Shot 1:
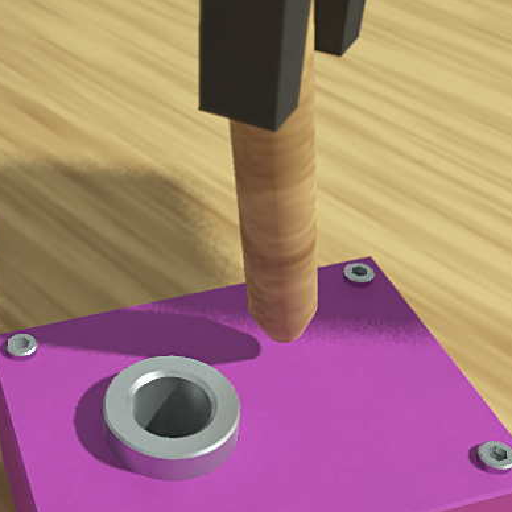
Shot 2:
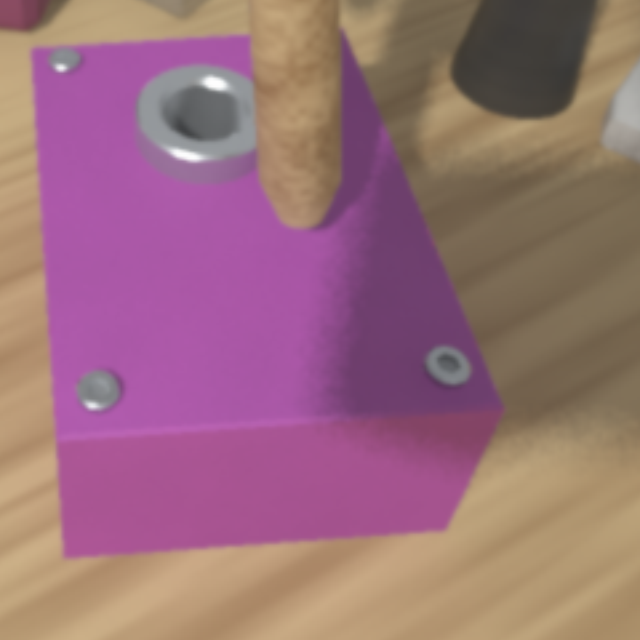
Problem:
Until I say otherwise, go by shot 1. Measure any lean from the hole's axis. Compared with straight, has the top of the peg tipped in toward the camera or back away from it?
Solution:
It has tipped 10 degrees in toward the camera.
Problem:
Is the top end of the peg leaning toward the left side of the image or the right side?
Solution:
Left side
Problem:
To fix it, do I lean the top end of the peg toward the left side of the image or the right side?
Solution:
Right side
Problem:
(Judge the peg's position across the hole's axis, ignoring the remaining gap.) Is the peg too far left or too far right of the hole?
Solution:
right
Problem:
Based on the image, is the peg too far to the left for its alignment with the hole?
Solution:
No
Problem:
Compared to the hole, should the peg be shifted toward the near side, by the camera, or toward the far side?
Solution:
Toward the near side, 18.1 mm.
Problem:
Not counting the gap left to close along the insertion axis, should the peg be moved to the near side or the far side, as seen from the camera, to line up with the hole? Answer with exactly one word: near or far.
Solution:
near
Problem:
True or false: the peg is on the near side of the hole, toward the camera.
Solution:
False
